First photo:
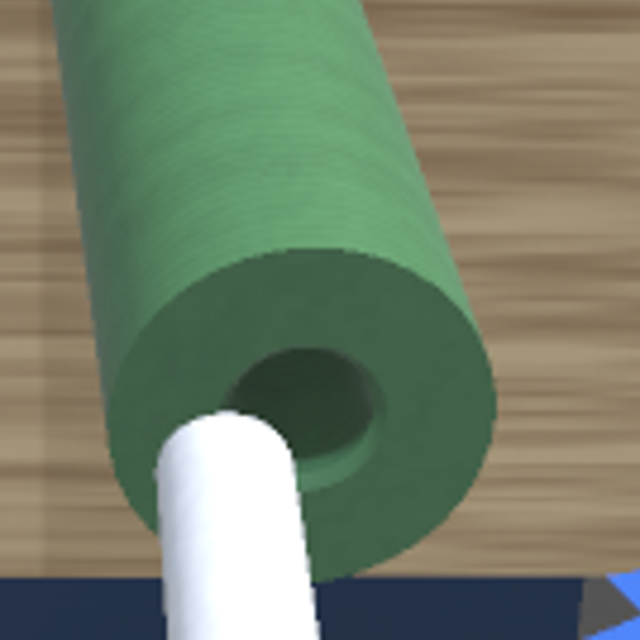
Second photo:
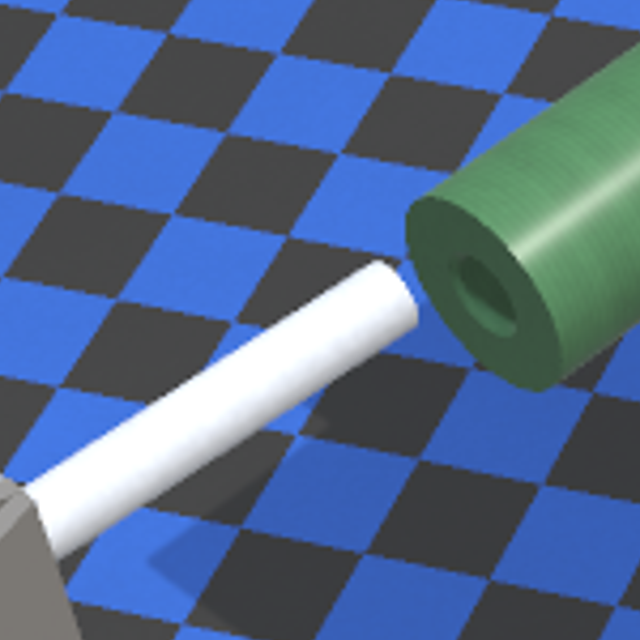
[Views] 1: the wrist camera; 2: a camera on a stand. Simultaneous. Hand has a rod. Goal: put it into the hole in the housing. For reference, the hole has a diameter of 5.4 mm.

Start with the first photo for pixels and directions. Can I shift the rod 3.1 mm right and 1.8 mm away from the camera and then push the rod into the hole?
Not yet. Swing the rod's back end 3° right, pivoting on its tip. Then make that move, and push it straight in.
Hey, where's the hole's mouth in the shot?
(302, 419)
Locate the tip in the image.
(224, 472)
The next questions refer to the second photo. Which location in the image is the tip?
(393, 294)
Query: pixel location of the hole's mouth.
(482, 295)
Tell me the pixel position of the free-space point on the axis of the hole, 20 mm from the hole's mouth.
(240, 470)
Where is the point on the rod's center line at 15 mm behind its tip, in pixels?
(202, 419)
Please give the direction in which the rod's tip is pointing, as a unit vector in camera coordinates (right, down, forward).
[0.72, -0.53, 0.44]
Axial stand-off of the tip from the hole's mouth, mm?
4.2 mm
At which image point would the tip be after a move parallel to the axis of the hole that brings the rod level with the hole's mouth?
(443, 259)
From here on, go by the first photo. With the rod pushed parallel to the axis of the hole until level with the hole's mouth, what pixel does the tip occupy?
(210, 396)
